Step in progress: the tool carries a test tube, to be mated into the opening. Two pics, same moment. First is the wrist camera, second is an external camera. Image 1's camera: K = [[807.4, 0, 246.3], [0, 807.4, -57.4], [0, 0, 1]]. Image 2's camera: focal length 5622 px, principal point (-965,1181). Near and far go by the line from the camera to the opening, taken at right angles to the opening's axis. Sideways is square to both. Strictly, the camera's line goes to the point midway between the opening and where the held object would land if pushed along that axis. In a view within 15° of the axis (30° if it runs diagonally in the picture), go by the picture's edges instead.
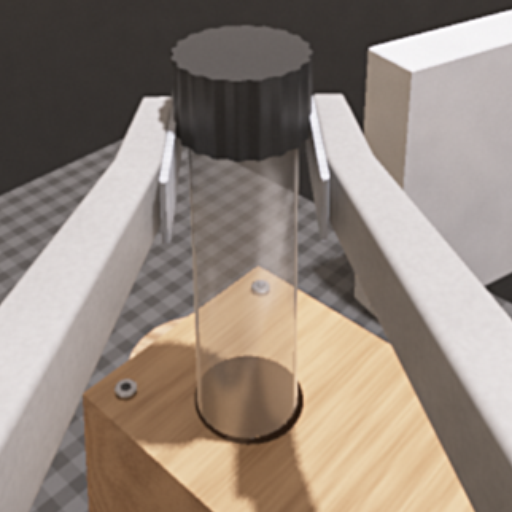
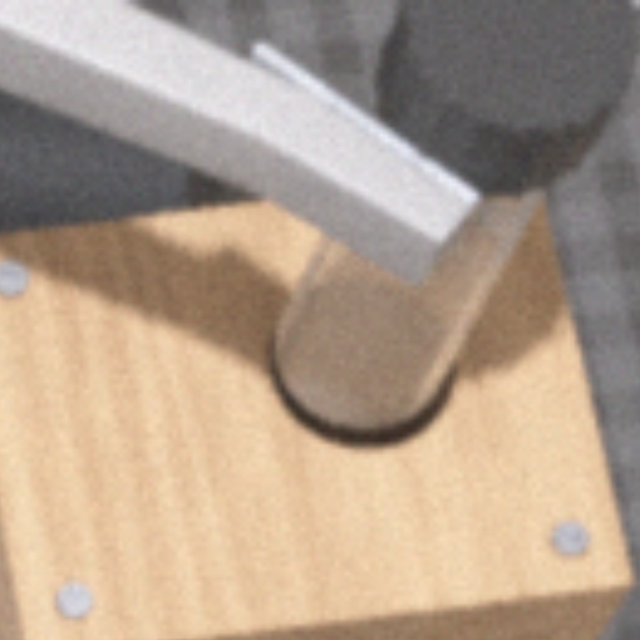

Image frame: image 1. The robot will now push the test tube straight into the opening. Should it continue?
No. Shift the test tube 1 mm away from the viewer. Then slide it straight in.
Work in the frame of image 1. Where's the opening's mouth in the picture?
(249,397)
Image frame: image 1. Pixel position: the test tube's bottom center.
(247,400)
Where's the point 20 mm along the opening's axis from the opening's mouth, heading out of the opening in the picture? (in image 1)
(250,303)
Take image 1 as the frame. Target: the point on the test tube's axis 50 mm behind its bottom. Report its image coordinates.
(243,146)
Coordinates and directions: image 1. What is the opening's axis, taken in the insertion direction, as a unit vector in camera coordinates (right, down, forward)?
[-0.01, 0.96, 0.27]
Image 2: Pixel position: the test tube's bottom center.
(357,355)
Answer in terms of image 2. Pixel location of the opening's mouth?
(362,364)
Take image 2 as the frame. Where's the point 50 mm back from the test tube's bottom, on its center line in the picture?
(478,115)
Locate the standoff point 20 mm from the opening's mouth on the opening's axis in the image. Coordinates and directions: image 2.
(403,276)
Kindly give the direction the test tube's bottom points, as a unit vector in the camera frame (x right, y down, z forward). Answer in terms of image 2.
[-0.01, 0.32, 0.95]
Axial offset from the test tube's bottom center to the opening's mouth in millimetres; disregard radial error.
0 mm
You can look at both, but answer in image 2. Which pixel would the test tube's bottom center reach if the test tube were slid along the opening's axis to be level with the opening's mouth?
(356,356)
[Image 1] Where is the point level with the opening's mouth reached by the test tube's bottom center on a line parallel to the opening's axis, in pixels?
(247,401)
